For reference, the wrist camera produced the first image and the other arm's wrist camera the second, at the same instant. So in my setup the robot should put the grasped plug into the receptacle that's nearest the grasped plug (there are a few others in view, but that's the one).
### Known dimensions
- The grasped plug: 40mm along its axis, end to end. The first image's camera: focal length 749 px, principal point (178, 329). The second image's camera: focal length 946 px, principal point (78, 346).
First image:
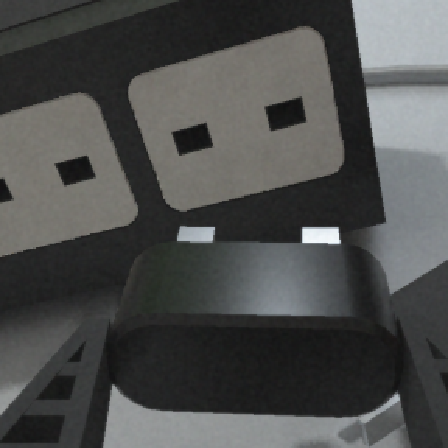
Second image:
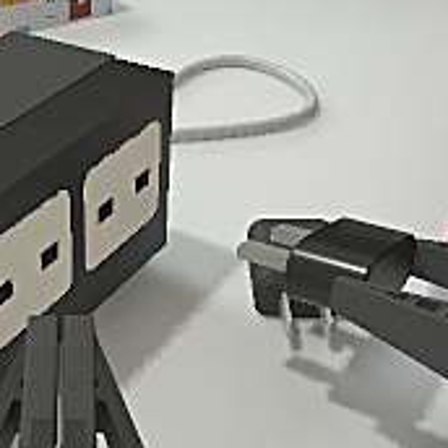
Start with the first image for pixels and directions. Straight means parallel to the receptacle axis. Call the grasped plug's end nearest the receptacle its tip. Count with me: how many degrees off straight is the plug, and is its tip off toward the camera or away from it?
4 degrees, away from the camera.
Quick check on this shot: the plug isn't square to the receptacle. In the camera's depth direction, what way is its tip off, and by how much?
Away from the camera, 4°
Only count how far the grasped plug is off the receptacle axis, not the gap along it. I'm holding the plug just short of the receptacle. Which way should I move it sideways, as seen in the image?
Left.
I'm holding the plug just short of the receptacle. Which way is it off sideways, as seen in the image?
Right.
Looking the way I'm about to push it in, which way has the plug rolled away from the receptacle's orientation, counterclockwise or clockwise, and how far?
Clockwise, 14°.
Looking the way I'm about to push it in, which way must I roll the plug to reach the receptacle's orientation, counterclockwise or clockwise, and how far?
Counterclockwise, 14°.
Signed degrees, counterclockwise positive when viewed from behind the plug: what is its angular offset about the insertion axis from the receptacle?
-14
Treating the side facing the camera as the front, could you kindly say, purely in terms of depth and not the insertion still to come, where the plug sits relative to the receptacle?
Behind it
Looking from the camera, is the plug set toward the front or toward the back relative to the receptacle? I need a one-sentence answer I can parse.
It is set toward the back.
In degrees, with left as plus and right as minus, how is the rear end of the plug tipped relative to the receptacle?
+3°
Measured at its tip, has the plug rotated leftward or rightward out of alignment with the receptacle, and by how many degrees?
Rightward, 3°
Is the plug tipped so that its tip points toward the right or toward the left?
Its tip points toward the right.
